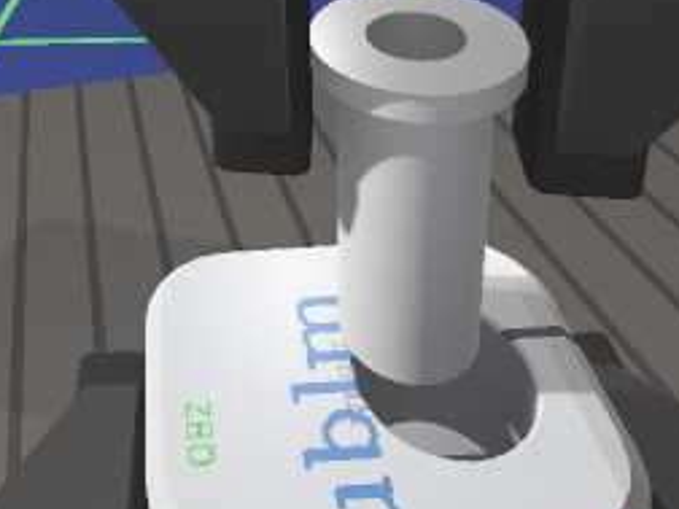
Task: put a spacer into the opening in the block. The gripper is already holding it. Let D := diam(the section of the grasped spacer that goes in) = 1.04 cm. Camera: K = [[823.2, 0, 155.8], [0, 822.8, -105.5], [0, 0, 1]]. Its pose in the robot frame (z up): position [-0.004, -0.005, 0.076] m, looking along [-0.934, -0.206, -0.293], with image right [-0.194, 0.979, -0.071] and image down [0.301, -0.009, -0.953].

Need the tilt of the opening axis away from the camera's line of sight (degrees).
40 deg

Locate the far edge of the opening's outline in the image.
(446, 303)

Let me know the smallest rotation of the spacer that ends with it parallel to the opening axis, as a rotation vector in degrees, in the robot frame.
[-1, 1, 0]

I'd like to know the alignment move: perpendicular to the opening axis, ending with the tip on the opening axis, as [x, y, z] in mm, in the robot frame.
[3.3, 2.3, -0.3]

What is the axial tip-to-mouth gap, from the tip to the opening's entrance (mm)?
0.5 mm

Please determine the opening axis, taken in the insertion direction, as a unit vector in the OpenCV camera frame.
[0.07, 0.93, 0.36]

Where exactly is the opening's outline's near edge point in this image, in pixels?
(440, 453)

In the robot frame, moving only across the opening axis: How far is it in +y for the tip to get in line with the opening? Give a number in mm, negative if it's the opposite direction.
+2.3

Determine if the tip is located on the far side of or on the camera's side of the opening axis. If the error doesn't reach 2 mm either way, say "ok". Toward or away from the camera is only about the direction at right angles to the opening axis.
Far side

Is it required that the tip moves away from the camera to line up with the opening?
No

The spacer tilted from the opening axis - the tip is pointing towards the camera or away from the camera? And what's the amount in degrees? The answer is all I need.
Towards, 1 deg

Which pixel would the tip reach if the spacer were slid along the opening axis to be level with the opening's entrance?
(407, 329)

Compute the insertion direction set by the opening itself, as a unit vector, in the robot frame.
[-0.07, -0.01, -1.00]

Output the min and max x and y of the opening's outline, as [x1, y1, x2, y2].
[355, 301, 538, 457]

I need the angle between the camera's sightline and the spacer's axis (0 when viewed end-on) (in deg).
43 deg

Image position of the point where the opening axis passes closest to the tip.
(444, 367)

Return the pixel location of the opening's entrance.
(443, 371)

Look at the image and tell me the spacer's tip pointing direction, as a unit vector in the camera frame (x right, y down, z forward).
[0.08, 0.94, 0.34]

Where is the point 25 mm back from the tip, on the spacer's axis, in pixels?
(415, 43)

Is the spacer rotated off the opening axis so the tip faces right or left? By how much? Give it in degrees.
Right, 1 deg
